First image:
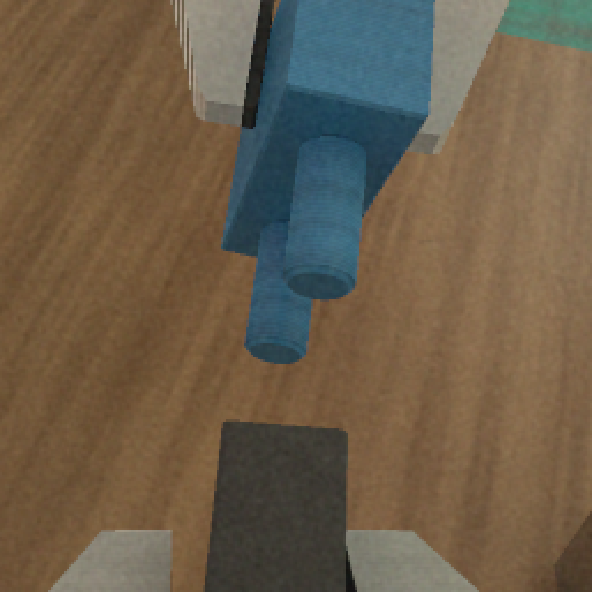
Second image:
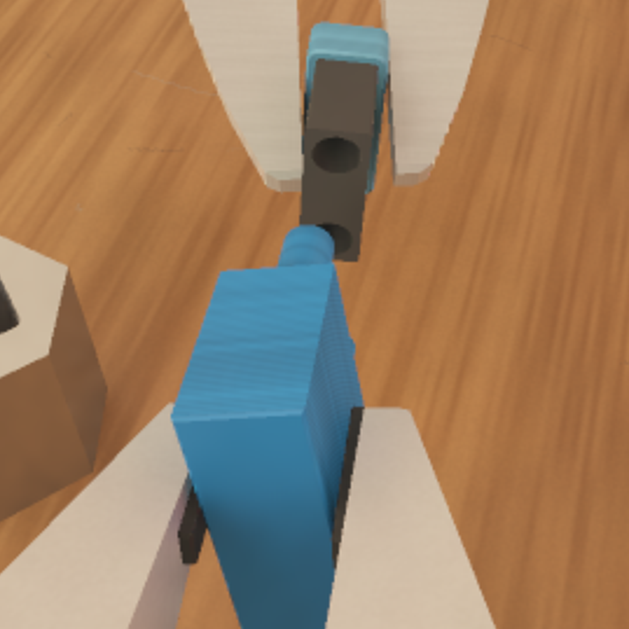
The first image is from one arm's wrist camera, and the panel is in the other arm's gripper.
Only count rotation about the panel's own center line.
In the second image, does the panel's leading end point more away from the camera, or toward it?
Away
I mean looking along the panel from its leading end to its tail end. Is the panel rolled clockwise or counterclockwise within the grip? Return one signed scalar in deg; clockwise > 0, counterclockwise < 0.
7
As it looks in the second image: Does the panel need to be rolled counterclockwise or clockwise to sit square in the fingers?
Clockwise
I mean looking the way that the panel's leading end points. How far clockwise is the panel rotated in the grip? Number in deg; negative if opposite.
-7
